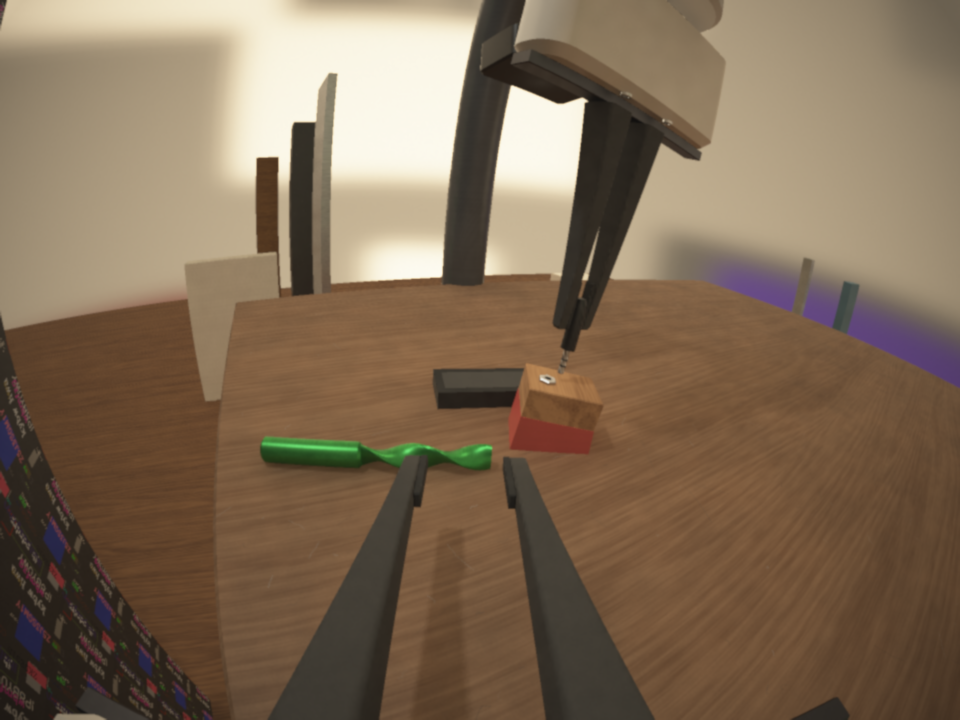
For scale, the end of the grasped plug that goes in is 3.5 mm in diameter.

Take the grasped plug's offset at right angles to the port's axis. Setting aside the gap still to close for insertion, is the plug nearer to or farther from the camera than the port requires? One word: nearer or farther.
farther
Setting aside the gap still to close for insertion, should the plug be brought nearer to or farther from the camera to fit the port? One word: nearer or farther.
nearer
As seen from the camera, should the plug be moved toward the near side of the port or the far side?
near
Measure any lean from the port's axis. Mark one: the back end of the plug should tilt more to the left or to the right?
right
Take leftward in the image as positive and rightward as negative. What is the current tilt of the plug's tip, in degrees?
-1.6°
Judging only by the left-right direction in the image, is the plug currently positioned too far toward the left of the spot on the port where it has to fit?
No
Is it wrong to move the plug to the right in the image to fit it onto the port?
Yes
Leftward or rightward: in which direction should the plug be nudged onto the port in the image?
Leftward
